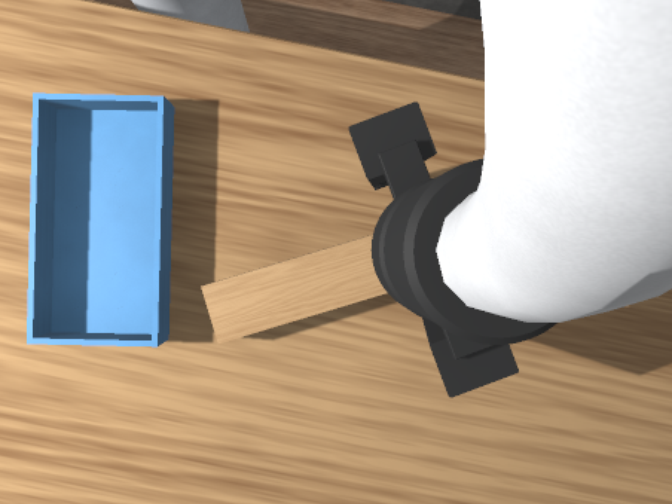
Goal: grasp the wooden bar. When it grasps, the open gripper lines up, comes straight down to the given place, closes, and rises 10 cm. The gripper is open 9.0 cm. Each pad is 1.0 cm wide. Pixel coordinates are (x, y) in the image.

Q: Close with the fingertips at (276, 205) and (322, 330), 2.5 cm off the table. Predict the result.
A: It's held firmly, and lifts cleanly.
